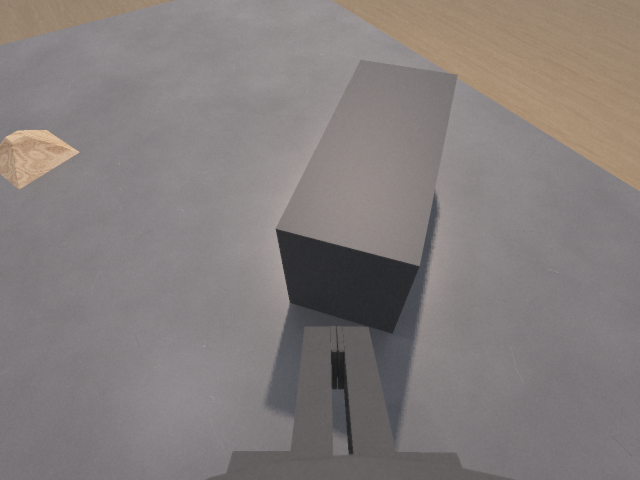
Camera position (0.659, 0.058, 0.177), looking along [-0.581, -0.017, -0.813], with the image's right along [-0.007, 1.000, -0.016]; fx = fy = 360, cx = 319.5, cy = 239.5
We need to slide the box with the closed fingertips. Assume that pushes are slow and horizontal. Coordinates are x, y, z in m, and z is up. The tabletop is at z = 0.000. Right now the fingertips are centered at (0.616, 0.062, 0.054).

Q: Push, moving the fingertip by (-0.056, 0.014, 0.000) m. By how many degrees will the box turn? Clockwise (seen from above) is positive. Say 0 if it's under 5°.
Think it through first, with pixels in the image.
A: The push goes from (336, 343) to (365, 219).
In the image, it goes mostly up.
The center of mass is at (375, 186). Projected to the push's height, it's at (380, 156).
The push's line passes through the center of mass.
Pushing up, through the center of mass, slides it with almost no turn.
Answer: 0
